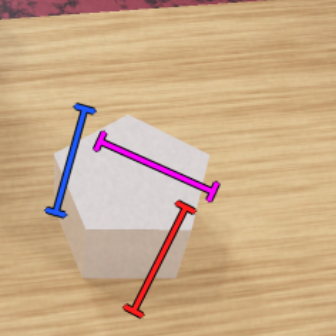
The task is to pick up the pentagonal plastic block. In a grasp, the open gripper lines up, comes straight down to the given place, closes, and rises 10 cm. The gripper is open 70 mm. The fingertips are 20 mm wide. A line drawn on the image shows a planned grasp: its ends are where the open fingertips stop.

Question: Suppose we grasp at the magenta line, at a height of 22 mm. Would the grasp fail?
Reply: No
